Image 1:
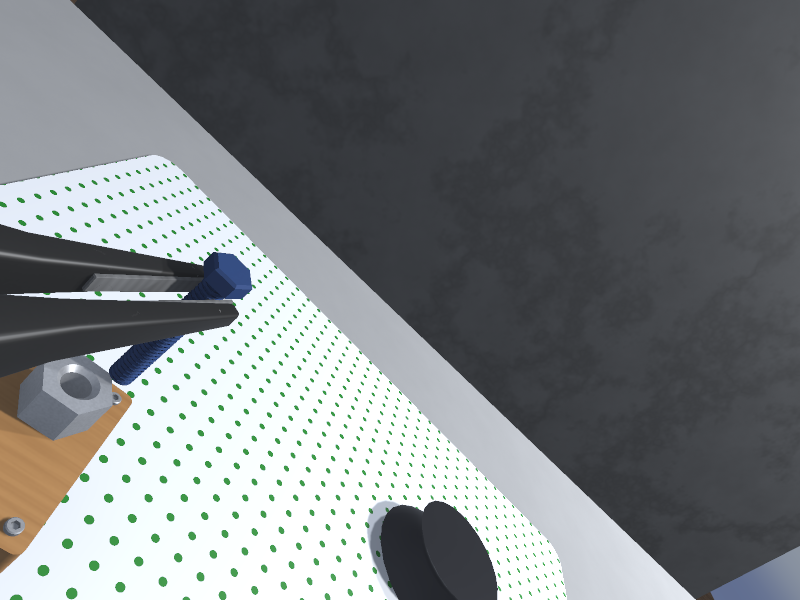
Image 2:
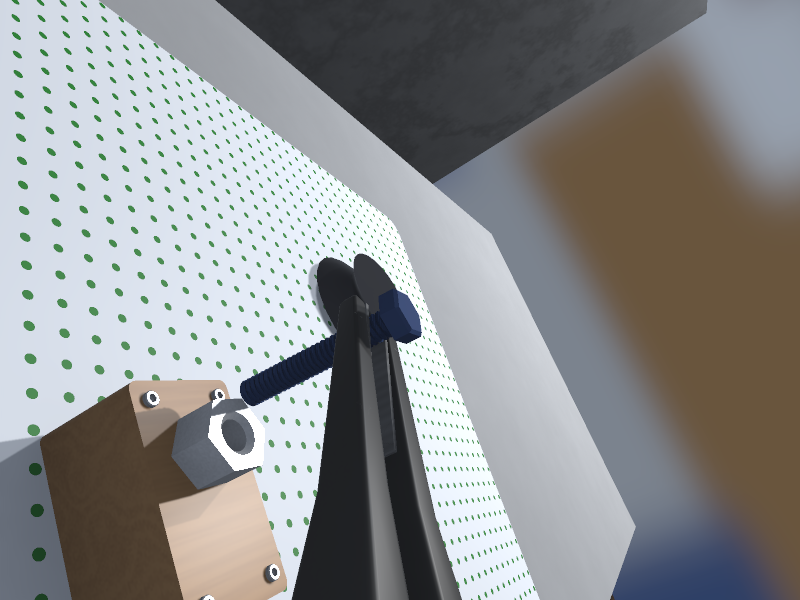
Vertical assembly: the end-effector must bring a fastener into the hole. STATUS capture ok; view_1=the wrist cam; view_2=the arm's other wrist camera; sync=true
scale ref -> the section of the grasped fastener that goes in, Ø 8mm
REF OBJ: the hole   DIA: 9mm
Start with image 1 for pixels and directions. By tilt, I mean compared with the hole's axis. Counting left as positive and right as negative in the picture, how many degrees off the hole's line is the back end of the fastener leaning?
-1.8°
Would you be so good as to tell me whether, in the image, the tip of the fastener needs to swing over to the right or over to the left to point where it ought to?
It needs to swing 1.8° over to the right.
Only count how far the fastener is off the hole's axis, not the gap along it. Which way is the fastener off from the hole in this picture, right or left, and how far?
Right, 6.9 mm
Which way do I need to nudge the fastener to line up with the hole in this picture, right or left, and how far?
Left, 6.9 mm
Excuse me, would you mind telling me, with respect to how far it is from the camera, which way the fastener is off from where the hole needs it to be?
Too far from the camera
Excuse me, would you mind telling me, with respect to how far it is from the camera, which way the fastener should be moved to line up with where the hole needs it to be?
Nearer the camera
